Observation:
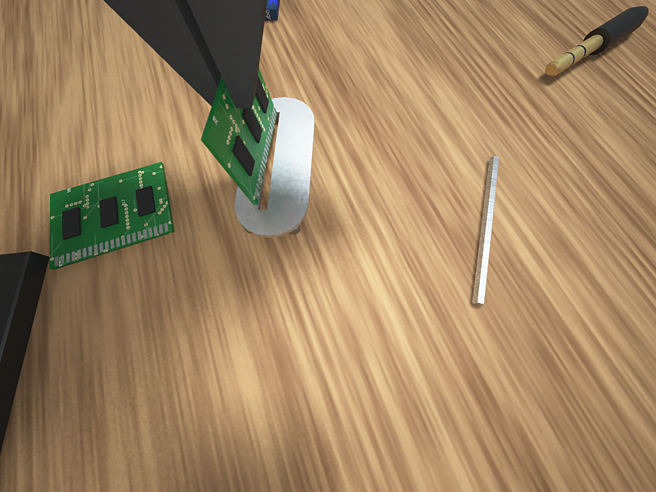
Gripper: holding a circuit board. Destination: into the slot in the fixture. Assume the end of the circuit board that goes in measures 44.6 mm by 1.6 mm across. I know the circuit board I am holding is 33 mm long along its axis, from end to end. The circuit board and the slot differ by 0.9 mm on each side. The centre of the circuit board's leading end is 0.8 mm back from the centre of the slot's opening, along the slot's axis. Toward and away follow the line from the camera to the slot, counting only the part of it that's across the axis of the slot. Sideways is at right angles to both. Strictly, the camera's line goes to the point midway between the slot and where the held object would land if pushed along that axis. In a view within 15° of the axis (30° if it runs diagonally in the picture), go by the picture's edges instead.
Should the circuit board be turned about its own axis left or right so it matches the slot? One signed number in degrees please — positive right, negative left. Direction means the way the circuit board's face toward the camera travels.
+3

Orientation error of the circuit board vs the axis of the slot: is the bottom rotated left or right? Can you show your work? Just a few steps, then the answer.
Bottom at (266,155)
20 mm back along its center line: (243,114)
If it were straight, that would be at (251,115)
The difference has a component of 7.0 px left
At about 3.1 px/mm, that's 7.0 / 3.1 = 2.3 mm
Its top leans asin(2.3 / 20) = 7° that way, so its bottom points right
Answer: Right

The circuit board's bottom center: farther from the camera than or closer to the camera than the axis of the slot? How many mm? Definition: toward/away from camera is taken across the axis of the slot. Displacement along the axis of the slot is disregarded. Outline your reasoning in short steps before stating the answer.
Bottom at (266,155), slot at (269,157)
Gap along the axis ≈ 0.8 mm
Pushed straight in, it lands at (266,157)
Its miss has a component of 1.0 px farther from the camera
Scale that way ≈ 2.07 px/mm
Offset = 1.0 / 2.07 = 0.5 mm
Answer: 0.5 mm farther

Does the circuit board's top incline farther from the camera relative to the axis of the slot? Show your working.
If it were straight, the circuit board would be seen about 40° from end-on
It's seen about 45° from end-on
Its top leans 45 - 40 = 5° farther from the camera, so its bottom points closer to the camera
Answer: Yes
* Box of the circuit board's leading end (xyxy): [253, 113, 277, 204]
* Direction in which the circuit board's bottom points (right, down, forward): [0.16, 0.37, 0.91]
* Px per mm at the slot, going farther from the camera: 2.1
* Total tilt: 8°
